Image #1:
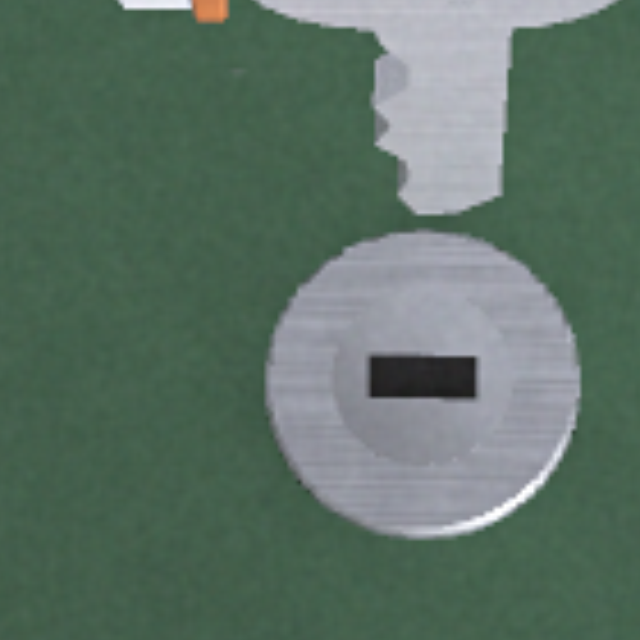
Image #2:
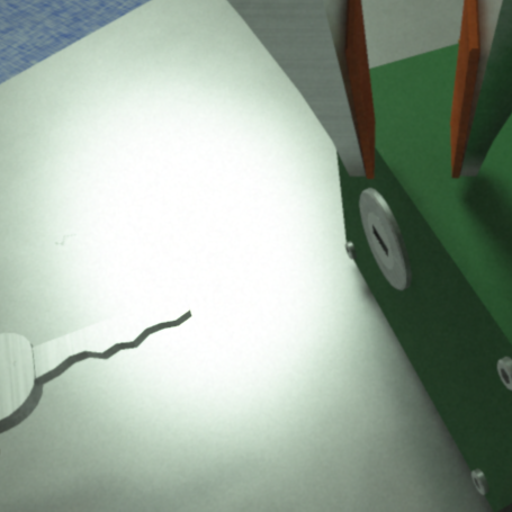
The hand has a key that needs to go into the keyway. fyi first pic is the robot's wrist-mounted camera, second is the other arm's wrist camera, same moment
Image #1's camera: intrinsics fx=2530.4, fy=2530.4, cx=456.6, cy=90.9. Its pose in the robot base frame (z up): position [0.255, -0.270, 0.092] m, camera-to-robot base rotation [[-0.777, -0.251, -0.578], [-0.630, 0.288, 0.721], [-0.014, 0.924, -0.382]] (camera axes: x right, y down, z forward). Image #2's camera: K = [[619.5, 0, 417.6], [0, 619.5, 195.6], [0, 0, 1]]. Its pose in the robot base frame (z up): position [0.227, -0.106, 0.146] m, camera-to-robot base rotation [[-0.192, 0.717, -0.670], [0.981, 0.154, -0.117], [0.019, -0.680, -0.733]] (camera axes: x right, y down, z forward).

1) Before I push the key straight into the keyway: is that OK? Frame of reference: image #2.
No. Shift the key 1 mm down in the image. Then guide it straight in.
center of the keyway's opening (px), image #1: (422, 377)
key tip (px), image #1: (435, 192)
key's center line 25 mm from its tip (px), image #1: (435, 16)
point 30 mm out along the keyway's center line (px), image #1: (419, 243)
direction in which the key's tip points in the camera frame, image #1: [-0.01, 0.38, 0.92]
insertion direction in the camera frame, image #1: [-0.01, 0.38, 0.92]
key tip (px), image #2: (190, 308)
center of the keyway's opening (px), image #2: (380, 240)
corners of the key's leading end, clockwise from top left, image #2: (186, 300), (190, 308), (193, 316), (189, 309)
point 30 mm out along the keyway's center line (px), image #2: (245, 293)
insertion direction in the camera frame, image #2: [0.89, -0.33, 0.33]
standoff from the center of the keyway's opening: 41 mm
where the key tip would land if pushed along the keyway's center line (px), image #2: (378, 236)
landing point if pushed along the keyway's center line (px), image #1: (435, 384)
